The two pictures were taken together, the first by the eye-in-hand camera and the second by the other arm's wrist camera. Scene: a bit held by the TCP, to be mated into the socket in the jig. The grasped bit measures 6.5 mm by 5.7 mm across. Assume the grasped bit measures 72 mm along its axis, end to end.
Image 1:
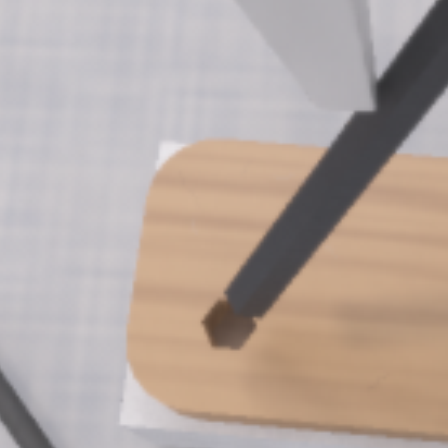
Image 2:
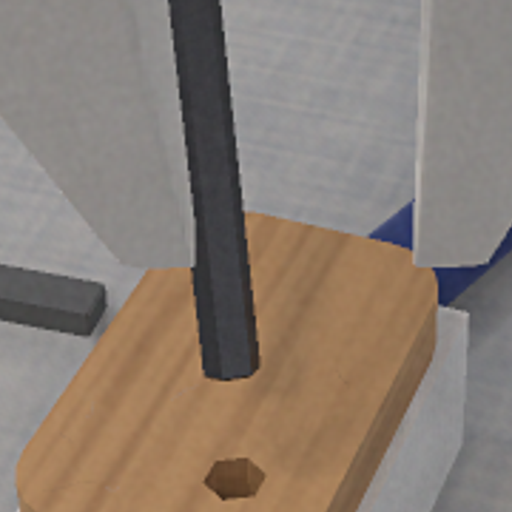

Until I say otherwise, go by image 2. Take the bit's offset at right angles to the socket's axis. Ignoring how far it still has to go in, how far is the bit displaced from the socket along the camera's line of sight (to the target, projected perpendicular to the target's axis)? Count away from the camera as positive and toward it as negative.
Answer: +4.4 mm
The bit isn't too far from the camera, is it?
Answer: Yes, it is.
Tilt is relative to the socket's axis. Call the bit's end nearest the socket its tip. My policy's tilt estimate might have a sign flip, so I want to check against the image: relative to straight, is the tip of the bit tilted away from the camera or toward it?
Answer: The tip is tilted toward the camera.
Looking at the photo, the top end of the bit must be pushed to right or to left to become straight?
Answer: right
